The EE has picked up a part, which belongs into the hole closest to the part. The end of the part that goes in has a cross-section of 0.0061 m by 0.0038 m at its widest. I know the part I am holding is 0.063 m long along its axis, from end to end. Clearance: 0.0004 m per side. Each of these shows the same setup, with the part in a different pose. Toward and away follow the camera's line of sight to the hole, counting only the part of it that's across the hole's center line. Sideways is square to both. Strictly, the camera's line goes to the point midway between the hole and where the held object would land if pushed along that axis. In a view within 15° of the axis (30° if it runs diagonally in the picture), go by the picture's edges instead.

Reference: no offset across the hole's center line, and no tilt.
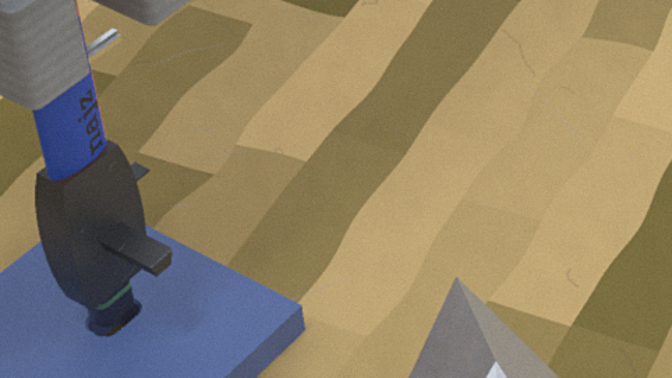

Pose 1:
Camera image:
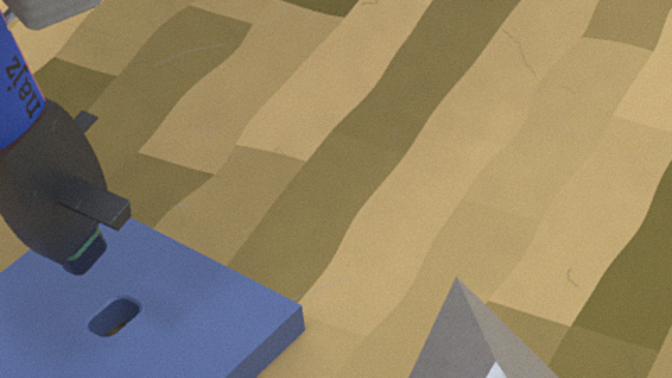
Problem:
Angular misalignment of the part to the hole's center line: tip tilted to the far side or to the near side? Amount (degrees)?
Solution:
Far side, 6.6°
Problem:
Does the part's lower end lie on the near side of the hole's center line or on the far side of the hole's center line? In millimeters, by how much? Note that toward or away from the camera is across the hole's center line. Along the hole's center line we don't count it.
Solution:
Far side, 1.0 mm
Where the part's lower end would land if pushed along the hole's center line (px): (99, 314)
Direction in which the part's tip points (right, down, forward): [0.08, 0.69, 0.72]

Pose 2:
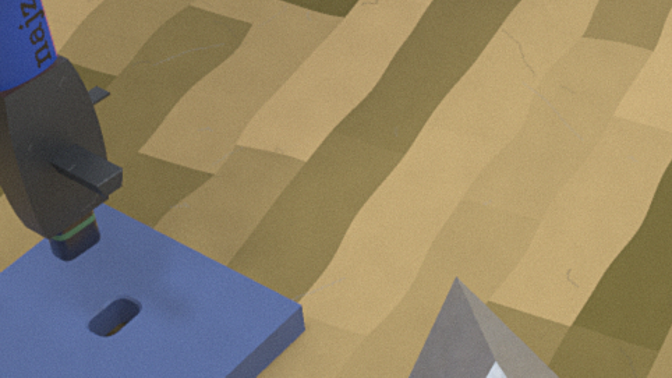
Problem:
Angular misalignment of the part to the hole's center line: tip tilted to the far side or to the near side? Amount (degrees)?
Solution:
Near side, 5.2°
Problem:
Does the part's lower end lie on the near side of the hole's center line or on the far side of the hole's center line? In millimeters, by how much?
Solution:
Near side, 2.3 mm
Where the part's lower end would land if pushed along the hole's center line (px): (97, 332)
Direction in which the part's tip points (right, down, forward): [0.06, 0.83, 0.55]

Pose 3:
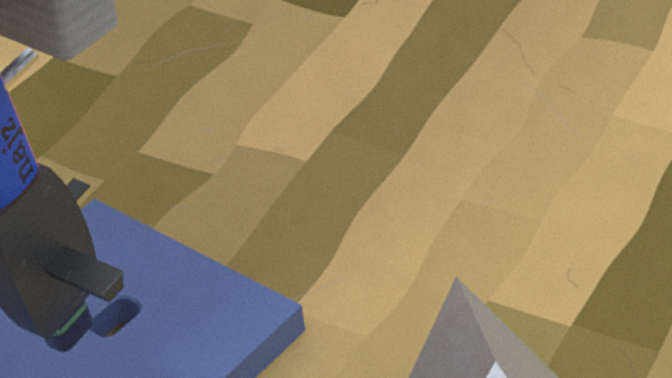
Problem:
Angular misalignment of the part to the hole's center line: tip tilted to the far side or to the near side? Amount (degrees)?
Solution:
Far side, 3.7°
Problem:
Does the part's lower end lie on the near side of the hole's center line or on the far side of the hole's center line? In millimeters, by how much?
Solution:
Near side, 10.7 mm
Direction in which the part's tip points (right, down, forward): [0.05, 0.73, 0.68]

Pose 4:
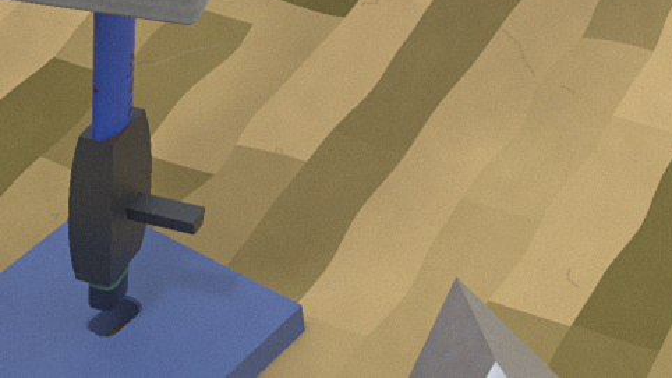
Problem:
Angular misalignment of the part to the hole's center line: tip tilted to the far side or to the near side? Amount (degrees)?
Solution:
Near side, 6.7°
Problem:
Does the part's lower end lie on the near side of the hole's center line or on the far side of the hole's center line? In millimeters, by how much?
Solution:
Far side, 0.2 mm
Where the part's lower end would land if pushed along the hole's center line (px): (112, 314)
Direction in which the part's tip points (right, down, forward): [-0.15, 0.88, 0.44]

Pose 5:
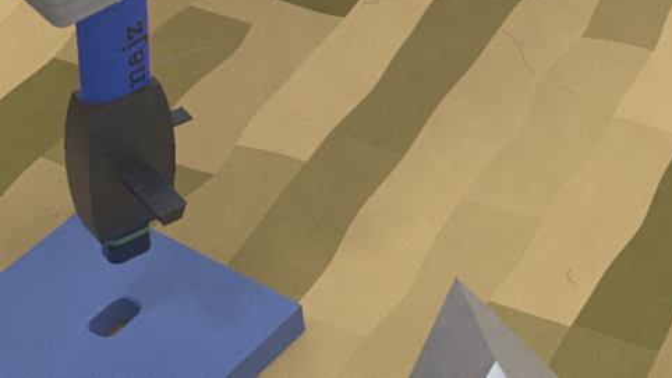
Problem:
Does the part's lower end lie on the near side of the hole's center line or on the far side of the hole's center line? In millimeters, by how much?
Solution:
Near side, 1.4 mm
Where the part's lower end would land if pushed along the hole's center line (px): (140, 316)
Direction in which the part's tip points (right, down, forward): [-0.12, 0.80, 0.58]

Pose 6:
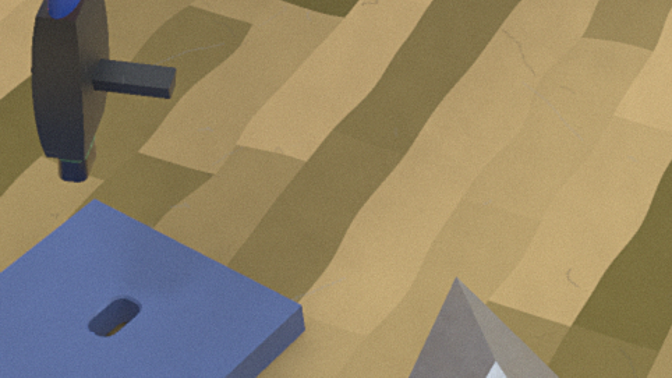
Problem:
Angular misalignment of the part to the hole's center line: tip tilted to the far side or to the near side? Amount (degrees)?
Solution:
Far side, 2.9°
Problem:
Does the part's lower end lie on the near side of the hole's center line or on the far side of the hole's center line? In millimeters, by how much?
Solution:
Near side, 0.2 mm
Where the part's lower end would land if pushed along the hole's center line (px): (112, 317)
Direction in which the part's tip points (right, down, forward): [-0.14, 0.79, 0.60]

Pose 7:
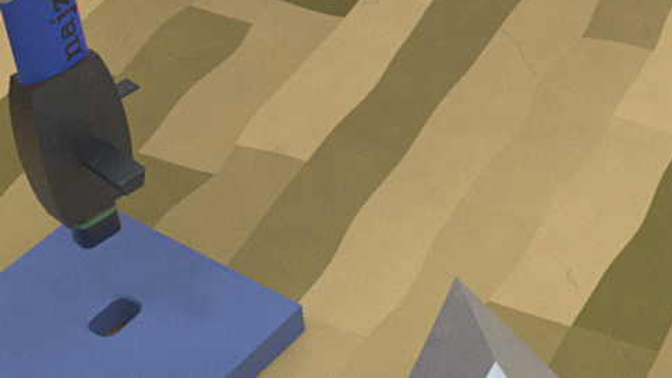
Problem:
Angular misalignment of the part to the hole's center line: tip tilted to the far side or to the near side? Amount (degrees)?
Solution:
Near side, 1.9°
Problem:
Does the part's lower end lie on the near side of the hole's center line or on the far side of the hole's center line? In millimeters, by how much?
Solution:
Near side, 2.3 mm
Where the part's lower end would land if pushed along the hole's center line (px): (119, 326)
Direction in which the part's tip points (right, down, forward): [0.01, 0.81, 0.59]
